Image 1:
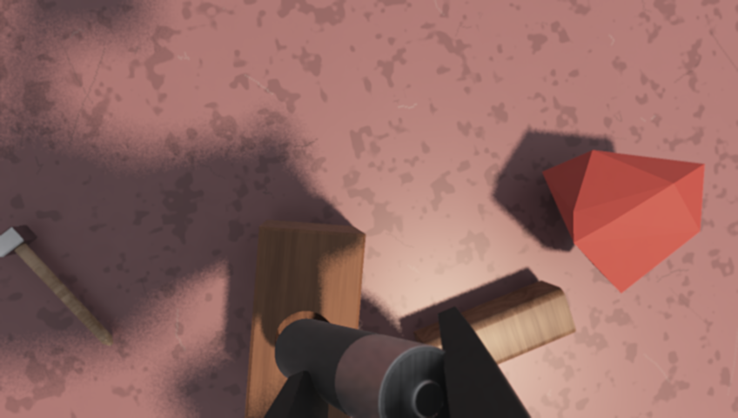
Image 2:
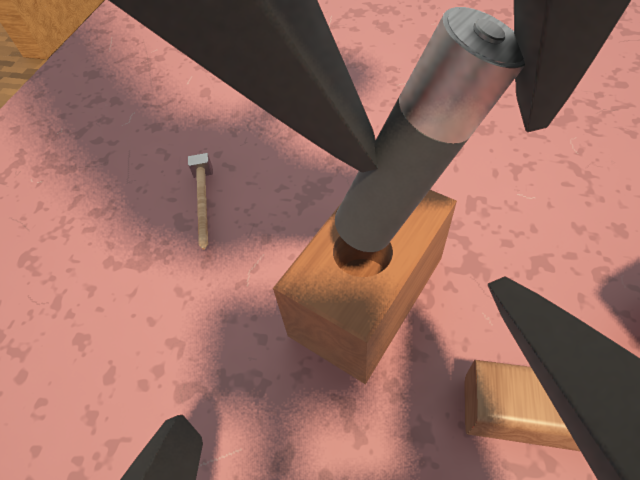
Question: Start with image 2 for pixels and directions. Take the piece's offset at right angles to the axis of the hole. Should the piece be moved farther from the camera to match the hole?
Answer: No

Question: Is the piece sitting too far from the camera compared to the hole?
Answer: Yes

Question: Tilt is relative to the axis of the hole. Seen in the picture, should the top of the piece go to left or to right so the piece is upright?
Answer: left

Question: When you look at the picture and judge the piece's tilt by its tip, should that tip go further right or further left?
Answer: The tip should go further right.
